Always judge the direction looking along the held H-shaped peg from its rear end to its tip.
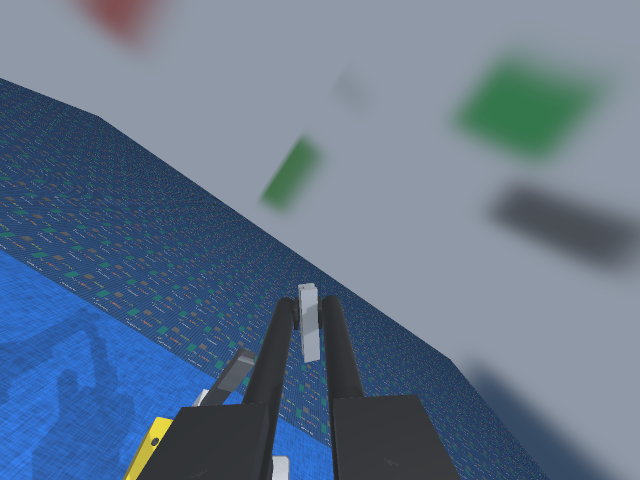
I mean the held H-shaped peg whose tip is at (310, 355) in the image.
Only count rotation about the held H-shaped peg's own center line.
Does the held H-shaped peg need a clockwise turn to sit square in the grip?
Yes
